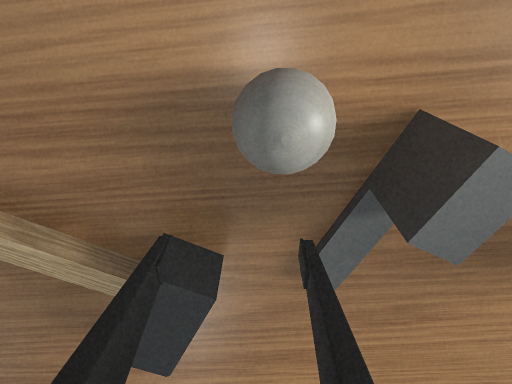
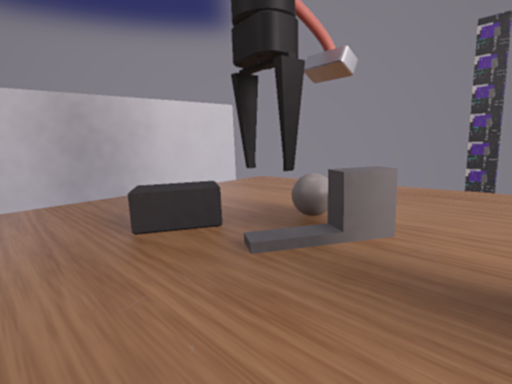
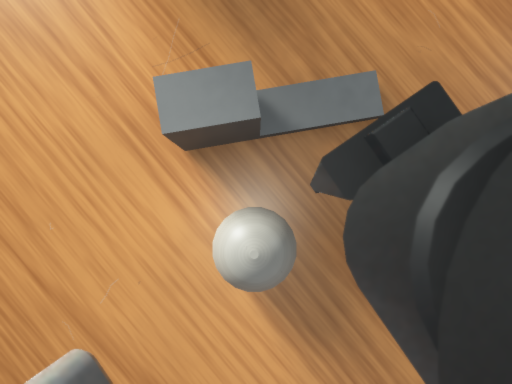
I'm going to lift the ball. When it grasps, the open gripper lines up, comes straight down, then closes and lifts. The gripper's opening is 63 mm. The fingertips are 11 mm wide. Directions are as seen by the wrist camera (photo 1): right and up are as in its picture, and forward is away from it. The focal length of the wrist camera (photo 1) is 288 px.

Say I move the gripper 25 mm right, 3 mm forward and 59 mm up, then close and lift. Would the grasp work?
Yes.
